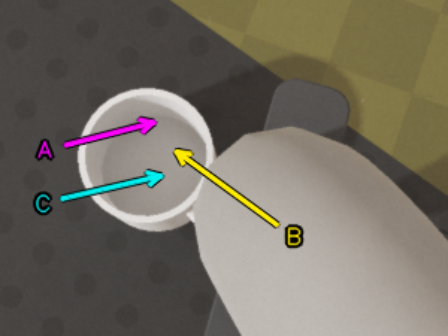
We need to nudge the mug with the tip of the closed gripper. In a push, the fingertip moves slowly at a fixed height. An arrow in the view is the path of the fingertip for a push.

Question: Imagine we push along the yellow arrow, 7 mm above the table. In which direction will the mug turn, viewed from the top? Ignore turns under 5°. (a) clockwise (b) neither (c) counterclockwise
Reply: c
